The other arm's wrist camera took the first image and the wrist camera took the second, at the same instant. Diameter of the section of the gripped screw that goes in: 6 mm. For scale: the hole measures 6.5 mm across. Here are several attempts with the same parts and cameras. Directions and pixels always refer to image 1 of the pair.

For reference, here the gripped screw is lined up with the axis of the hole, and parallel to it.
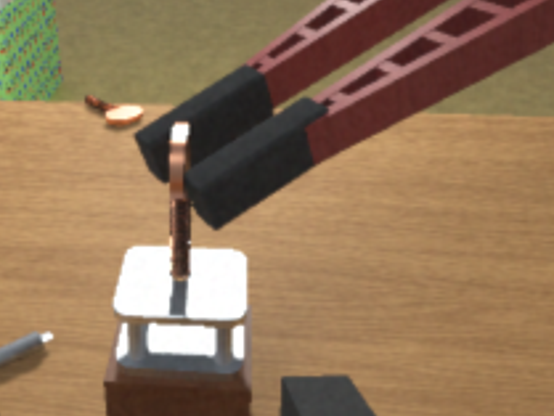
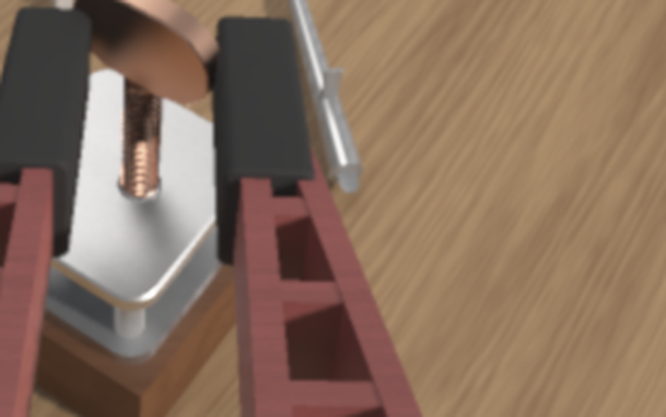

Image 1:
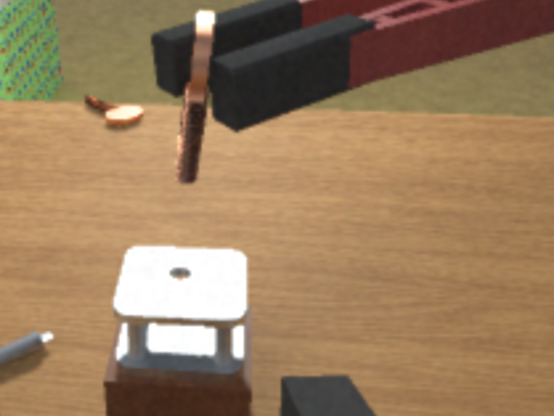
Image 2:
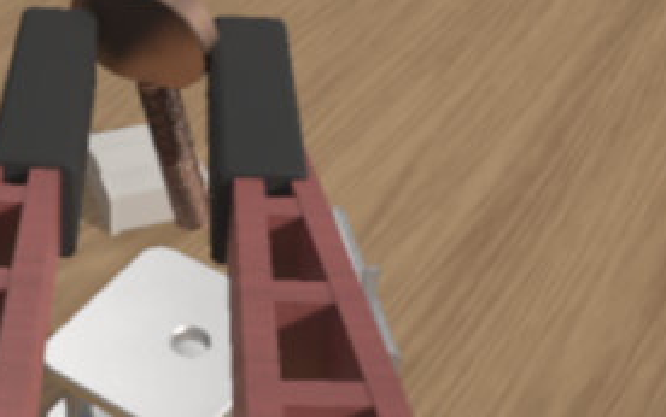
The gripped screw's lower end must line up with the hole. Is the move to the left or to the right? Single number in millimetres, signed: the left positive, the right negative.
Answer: +1
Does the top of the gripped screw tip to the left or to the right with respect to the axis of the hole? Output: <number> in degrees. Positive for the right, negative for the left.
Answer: +5
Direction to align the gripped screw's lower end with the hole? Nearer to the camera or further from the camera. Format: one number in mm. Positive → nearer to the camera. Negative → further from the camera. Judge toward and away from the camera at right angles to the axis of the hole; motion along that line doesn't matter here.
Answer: +1
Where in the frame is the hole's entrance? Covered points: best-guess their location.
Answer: (180, 273)

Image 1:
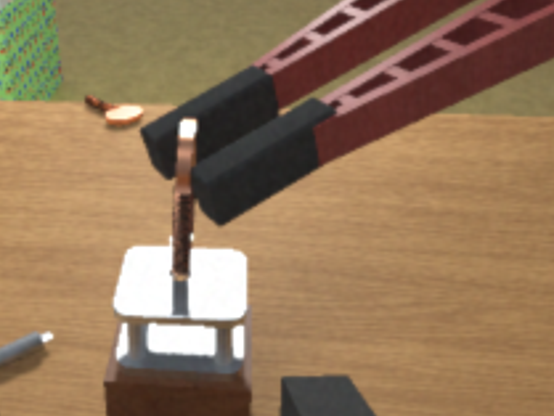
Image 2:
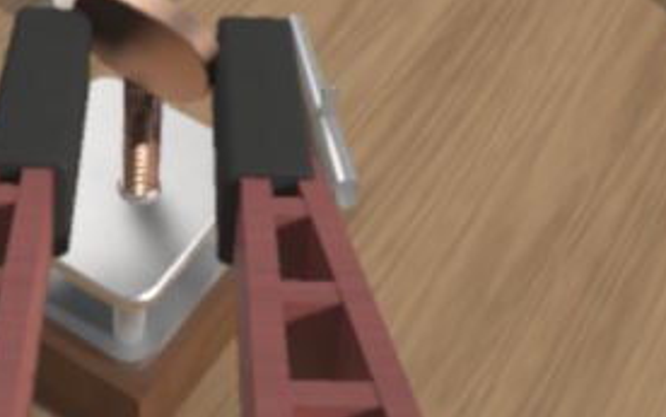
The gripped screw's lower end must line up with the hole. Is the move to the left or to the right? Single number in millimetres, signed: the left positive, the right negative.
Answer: 0
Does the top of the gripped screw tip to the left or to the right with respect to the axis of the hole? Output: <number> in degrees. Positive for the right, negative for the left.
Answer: +3
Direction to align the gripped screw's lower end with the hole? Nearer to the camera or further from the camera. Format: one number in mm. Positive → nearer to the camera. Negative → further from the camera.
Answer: 0
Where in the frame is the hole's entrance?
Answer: (180, 273)

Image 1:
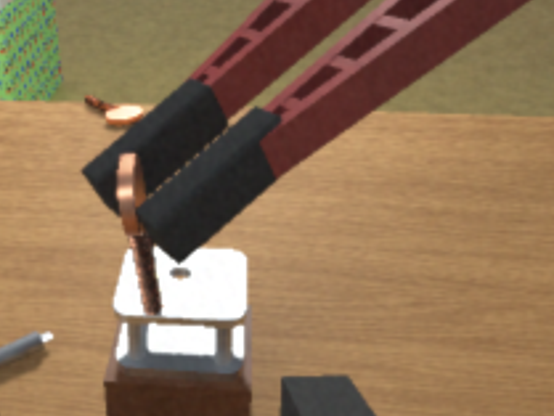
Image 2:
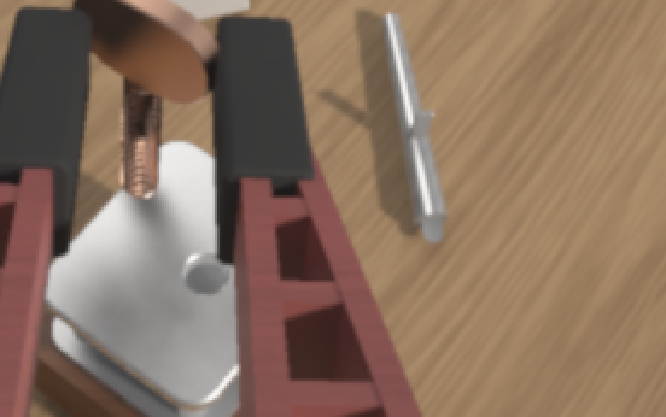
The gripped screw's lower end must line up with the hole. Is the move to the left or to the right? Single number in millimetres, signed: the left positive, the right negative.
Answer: -7
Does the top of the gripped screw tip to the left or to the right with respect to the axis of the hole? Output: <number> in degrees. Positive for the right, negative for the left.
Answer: -7
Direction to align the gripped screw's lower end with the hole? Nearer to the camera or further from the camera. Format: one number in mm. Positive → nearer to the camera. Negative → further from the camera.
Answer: -17
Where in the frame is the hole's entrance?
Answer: (180, 273)
